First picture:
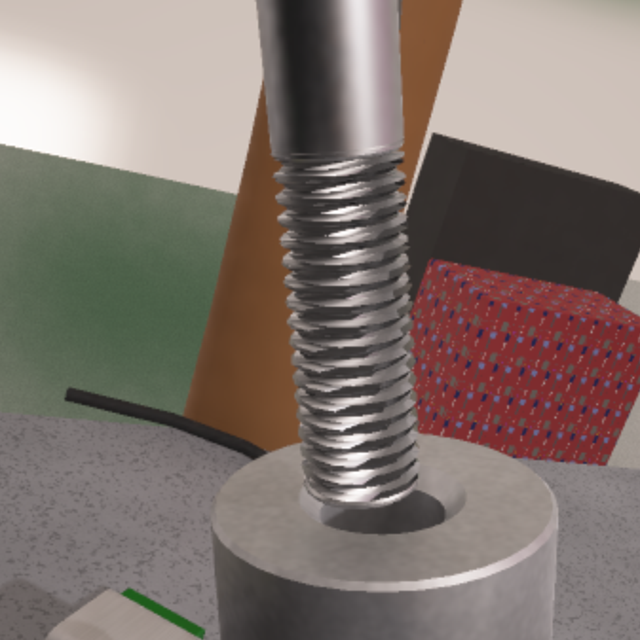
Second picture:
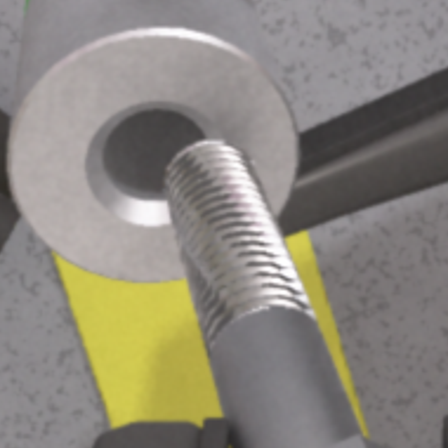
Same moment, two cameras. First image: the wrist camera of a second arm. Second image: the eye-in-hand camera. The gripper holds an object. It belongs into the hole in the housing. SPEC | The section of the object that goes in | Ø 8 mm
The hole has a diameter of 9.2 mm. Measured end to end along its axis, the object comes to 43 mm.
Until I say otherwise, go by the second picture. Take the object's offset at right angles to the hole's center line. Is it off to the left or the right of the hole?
right

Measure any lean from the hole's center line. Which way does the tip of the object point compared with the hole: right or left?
Left

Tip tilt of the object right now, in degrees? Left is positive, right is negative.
+4°

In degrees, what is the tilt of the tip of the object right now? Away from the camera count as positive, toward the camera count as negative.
-2°

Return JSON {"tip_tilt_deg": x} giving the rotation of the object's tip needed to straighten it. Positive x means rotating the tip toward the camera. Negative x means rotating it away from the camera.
{"tip_tilt_deg": -2}

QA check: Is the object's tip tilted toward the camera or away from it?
The tip is tilted 2° toward the camera.
